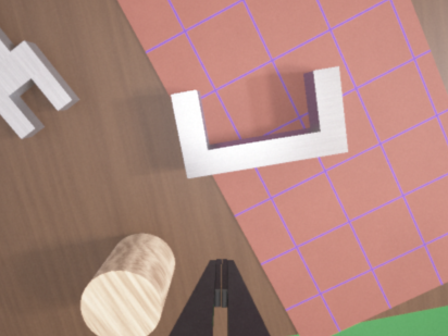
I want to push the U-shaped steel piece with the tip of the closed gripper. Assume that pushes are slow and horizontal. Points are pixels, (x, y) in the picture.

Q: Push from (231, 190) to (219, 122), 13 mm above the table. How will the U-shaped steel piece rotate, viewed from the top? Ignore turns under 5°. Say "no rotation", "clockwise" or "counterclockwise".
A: clockwise
